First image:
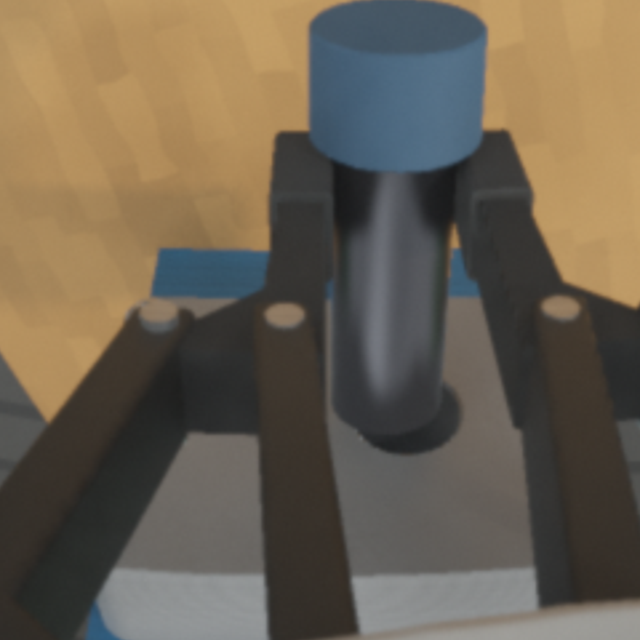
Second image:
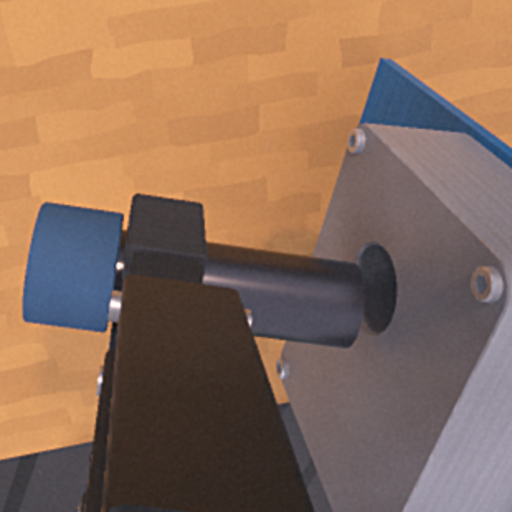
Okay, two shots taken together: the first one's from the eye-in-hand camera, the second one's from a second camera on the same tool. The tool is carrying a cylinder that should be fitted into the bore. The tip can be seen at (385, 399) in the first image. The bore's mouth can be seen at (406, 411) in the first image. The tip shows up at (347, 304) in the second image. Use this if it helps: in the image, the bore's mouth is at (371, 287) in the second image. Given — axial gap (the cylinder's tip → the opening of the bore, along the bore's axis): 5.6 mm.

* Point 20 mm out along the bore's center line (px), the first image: (411, 342)
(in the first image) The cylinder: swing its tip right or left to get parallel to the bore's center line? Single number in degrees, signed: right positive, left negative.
-1.0
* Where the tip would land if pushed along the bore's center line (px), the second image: (368, 305)
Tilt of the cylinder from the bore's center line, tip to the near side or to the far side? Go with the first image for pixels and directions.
Near side
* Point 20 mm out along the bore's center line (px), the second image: (295, 284)
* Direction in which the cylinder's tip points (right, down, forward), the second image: [0.99, 0.15, 0.06]
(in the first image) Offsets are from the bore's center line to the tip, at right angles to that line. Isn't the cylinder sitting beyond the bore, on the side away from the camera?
No
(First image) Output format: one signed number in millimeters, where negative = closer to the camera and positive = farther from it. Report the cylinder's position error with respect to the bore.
-2.0
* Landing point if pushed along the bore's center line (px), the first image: (384, 417)
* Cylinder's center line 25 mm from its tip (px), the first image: (389, 294)
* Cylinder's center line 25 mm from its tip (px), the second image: (247, 290)
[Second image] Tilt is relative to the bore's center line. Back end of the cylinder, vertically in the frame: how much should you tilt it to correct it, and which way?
5.4°, down
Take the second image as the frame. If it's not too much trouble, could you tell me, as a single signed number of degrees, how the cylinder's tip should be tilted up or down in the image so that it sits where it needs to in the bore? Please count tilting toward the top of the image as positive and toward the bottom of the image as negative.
+5.4°
